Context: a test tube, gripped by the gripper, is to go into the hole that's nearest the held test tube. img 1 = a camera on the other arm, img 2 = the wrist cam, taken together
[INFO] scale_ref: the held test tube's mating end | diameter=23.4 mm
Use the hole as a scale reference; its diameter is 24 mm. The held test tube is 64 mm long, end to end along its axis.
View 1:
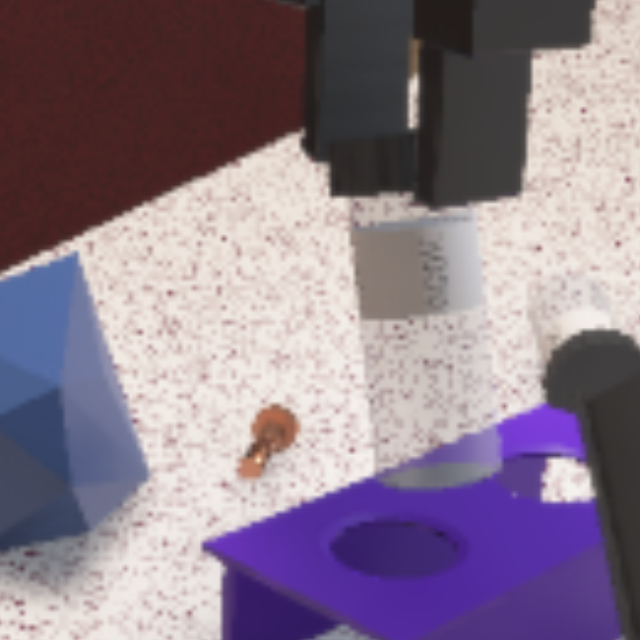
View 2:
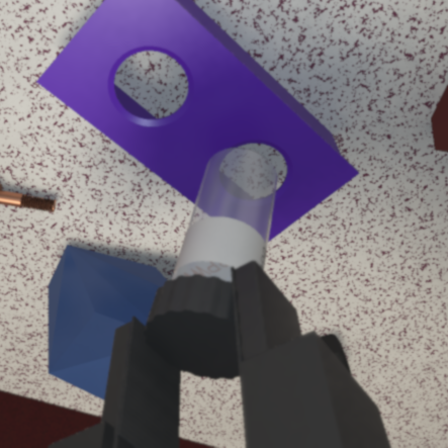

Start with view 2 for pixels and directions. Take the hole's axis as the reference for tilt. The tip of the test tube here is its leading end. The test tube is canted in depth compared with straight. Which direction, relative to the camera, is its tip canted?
Toward the camera
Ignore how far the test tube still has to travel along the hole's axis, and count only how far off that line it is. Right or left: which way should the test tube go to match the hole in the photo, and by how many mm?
Right, 3.8 mm
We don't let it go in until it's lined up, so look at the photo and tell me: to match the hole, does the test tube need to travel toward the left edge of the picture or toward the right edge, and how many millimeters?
Toward the right edge, 3.8 mm
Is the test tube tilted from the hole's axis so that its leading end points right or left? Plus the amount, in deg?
right, 13.7 degrees
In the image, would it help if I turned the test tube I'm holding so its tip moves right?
No
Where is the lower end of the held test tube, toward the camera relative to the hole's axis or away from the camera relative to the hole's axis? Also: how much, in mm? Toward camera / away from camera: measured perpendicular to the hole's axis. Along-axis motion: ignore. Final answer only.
toward, 8.5 mm
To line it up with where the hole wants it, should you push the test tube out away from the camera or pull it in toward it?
Push out
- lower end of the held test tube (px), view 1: [439, 476]
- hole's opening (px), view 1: [394, 544]
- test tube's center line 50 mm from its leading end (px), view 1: [411, 209]
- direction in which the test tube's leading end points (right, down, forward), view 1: [0.11, 0.99, 0.05]
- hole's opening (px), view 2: [253, 174]
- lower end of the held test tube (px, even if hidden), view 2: [241, 174]
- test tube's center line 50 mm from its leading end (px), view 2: [213, 298]
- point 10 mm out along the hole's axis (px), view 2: [256, 190]
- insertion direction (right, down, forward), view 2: [0.02, -0.53, 0.85]
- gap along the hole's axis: 11.8 mm
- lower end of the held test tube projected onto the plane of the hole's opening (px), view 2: [239, 155]
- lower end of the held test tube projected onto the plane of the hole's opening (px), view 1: [434, 532]
